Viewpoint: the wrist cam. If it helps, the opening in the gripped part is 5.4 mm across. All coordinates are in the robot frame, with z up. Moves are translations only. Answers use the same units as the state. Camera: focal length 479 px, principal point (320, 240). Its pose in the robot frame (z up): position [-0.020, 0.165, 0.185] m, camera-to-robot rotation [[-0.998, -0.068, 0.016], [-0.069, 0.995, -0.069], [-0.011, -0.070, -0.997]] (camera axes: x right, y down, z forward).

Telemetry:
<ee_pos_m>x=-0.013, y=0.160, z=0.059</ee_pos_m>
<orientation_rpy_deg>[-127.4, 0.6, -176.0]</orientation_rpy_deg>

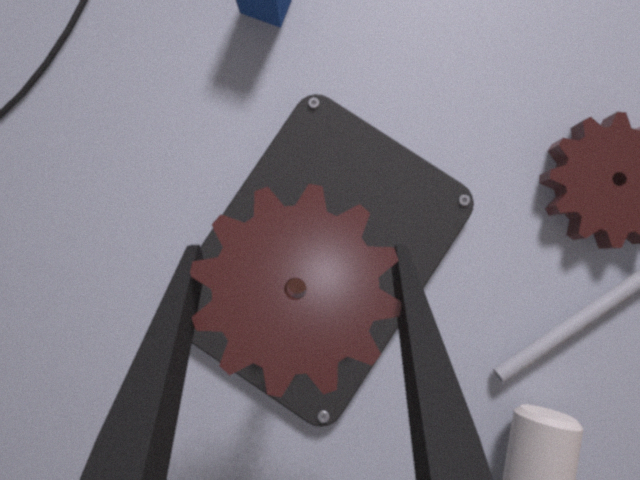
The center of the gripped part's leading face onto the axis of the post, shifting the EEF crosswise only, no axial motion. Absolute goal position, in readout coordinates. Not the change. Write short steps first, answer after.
Now at x=-0.013, y=0.160, z=0.059
Move by x=0.000, y=-0.001, z=0.000
x: -0.013 + 0.000 = -0.013
y: 0.160 - 0.001 = 0.159
z: 0.059 + 0.000 = 0.059
Answer: x=-0.013, y=0.159, z=0.059
